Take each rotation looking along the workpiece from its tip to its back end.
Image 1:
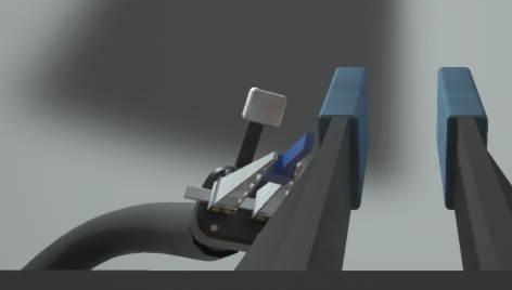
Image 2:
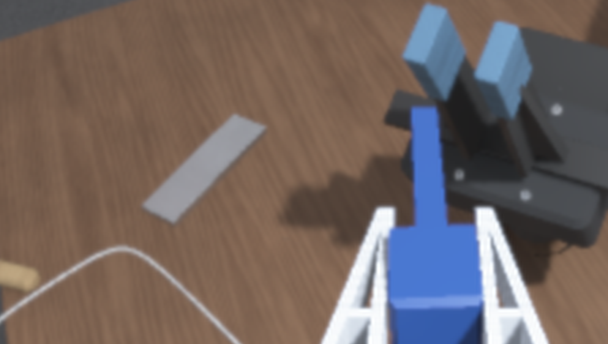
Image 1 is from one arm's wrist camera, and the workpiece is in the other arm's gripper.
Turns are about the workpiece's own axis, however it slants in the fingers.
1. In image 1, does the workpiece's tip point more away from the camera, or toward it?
toward
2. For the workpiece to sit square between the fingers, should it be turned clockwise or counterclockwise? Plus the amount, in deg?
0.8° counterclockwise
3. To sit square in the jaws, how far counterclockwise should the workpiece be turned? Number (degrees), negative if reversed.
0.8
